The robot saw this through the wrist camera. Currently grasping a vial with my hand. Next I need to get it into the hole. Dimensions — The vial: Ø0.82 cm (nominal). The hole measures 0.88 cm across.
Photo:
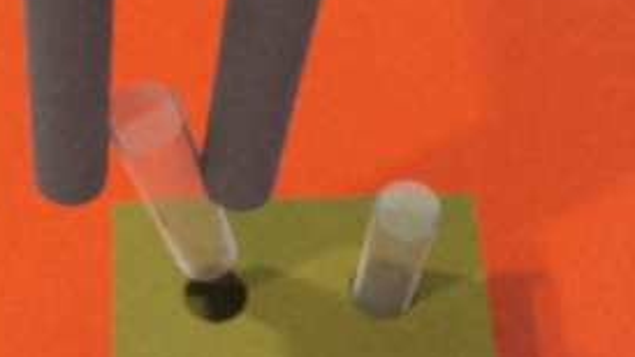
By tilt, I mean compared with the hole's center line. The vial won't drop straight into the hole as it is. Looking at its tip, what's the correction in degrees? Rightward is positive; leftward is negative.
-9°
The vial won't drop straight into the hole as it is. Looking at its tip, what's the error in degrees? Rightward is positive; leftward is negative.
+9°
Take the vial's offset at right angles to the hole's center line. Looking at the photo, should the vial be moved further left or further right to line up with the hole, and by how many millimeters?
Further right, 1.4 mm
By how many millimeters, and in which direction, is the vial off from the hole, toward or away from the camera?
1.7 mm away from the camera
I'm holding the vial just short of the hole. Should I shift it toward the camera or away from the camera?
I should shift it toward the camera.
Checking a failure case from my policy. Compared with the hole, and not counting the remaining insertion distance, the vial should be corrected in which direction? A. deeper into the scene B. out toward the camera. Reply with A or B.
B
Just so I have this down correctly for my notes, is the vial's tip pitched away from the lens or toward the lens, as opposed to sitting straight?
Away
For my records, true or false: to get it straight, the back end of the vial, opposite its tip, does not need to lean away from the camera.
False
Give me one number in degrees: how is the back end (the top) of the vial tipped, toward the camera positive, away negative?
+6°
